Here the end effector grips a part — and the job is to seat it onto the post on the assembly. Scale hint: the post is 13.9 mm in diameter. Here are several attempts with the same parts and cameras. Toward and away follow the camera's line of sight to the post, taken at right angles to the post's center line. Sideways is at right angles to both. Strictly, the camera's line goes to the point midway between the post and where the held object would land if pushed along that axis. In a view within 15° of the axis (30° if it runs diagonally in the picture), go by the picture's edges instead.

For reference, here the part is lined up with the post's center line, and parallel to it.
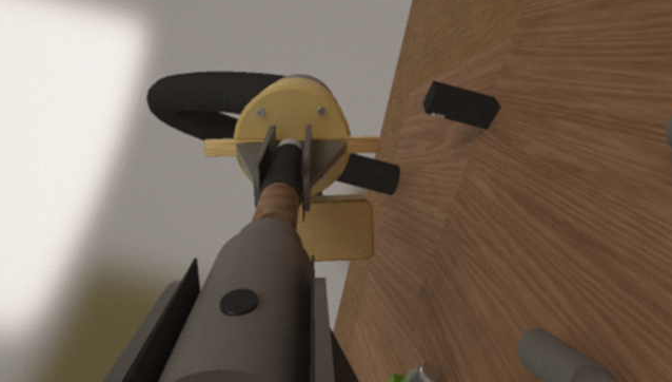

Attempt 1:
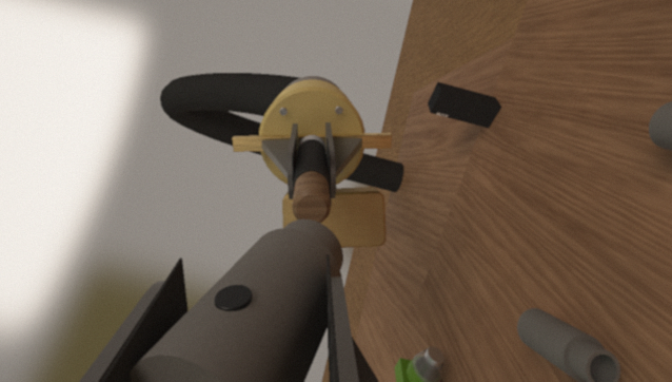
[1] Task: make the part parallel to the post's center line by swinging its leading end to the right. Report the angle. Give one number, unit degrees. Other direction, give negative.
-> -20
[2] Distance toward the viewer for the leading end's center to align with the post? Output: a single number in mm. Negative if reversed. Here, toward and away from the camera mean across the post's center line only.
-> -3.1
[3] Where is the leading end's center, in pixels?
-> [310, 251]
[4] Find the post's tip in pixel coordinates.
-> [311, 209]

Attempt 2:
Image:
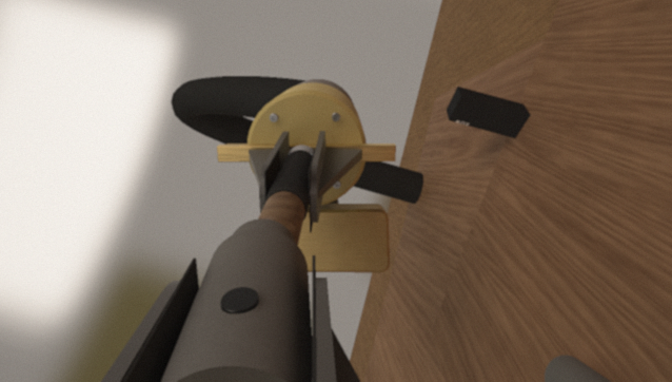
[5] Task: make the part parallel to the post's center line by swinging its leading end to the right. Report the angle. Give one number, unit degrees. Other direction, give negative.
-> 6
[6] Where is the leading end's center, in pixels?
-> [262, 250]
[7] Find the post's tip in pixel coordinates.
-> [273, 241]

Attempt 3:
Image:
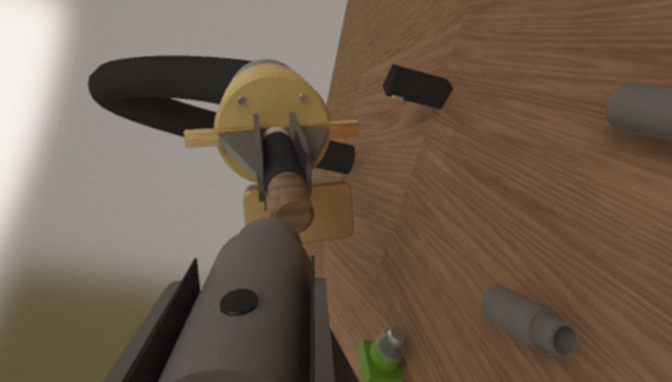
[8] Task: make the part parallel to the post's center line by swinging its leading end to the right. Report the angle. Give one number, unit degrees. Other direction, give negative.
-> -9
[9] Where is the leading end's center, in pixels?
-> [268, 249]
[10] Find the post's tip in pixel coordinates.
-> [293, 217]

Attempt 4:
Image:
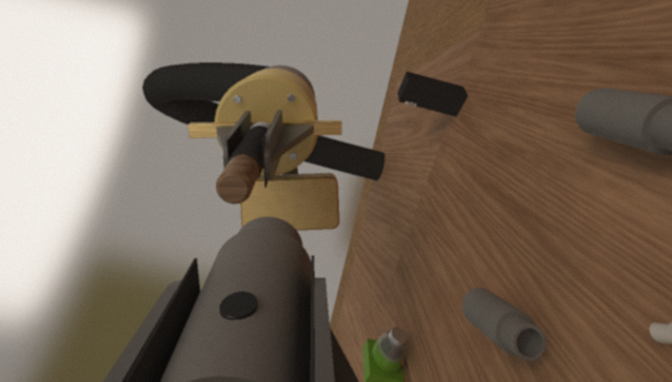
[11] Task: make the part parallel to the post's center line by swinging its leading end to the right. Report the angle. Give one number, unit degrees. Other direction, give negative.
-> 0
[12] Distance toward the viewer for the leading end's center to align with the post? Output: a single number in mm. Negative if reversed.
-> -7.3
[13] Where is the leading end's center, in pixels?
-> [268, 247]
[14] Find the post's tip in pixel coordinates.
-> [232, 189]

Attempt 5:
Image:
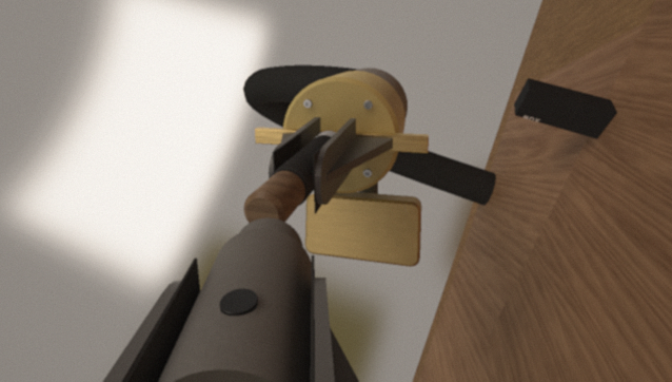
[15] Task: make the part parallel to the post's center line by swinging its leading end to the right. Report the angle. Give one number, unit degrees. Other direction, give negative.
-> 13
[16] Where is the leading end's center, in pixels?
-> [268, 249]
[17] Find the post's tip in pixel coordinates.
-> [262, 214]

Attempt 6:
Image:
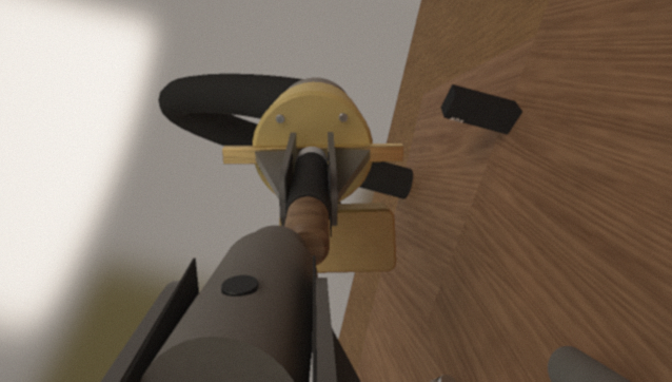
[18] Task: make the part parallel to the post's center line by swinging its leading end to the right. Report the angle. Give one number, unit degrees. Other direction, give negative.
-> -3
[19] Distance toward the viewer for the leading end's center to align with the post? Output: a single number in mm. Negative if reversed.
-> 1.3
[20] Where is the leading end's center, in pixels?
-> [276, 257]
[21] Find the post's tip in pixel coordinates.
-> [305, 249]
